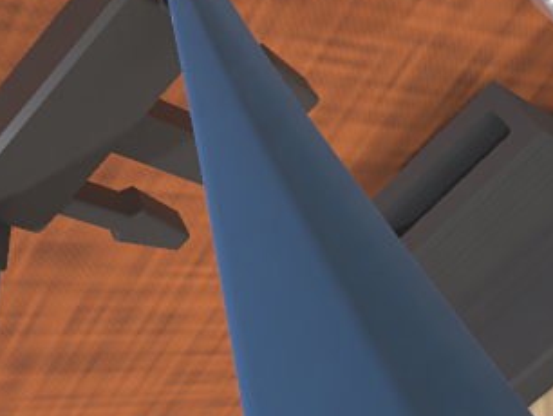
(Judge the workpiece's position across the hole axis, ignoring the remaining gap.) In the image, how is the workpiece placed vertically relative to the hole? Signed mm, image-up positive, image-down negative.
-8 mm
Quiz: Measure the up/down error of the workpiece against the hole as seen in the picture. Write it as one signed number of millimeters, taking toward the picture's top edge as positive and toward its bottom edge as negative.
-8 mm
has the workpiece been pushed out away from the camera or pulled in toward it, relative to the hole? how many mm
pulled in toward the camera, 4 mm
